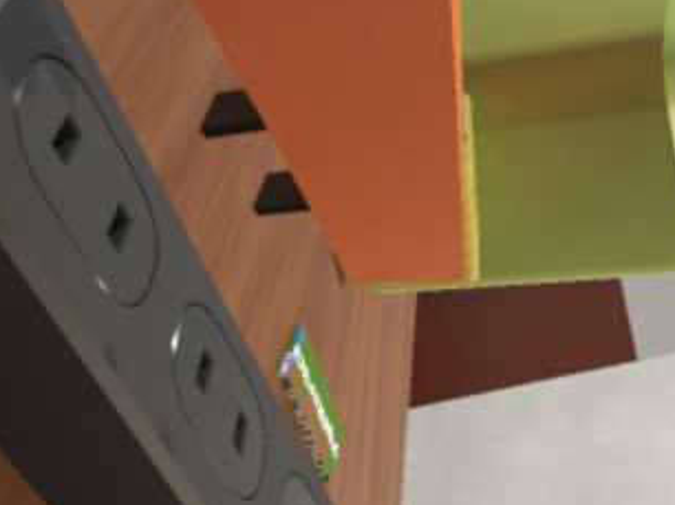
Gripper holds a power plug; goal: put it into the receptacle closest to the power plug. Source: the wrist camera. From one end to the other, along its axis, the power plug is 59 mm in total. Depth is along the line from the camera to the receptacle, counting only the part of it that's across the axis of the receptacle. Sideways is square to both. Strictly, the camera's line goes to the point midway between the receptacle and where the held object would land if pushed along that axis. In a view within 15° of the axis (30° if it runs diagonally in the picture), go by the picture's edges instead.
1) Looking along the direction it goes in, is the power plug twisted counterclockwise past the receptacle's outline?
Yes.

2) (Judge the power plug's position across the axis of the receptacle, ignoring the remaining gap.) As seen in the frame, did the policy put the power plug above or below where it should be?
Below

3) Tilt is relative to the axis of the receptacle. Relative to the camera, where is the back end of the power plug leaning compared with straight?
Toward the camera

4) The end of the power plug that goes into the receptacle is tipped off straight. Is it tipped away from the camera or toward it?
away

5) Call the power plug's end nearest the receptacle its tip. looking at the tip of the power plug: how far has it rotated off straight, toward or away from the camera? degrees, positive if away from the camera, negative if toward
+16°

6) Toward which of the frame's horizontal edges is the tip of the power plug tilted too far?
Toward the top edge

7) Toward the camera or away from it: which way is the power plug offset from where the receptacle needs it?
Away
